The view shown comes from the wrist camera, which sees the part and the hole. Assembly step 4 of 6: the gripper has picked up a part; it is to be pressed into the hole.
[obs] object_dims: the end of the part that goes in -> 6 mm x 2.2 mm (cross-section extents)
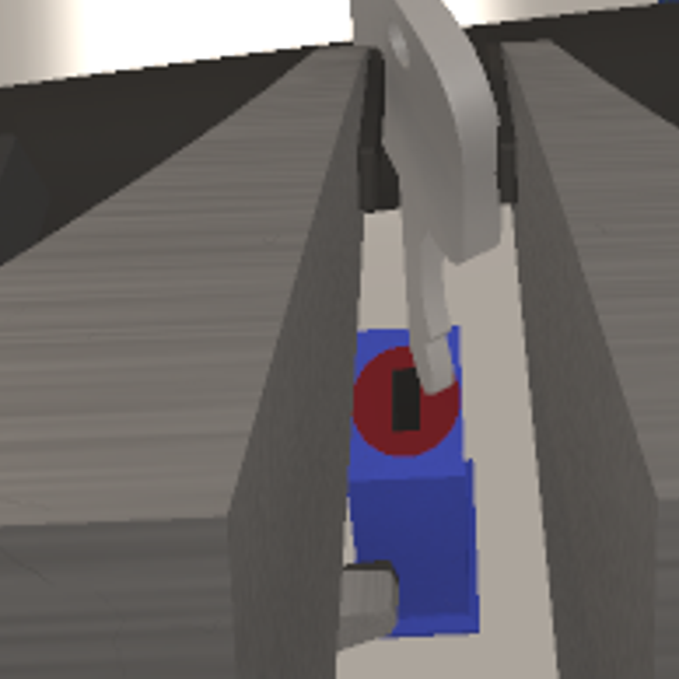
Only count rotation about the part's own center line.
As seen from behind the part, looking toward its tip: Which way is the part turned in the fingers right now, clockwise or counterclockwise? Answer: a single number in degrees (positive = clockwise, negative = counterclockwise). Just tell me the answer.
-24.7
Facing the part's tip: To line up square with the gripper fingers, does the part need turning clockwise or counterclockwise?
counterclockwise
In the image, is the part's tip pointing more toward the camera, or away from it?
away
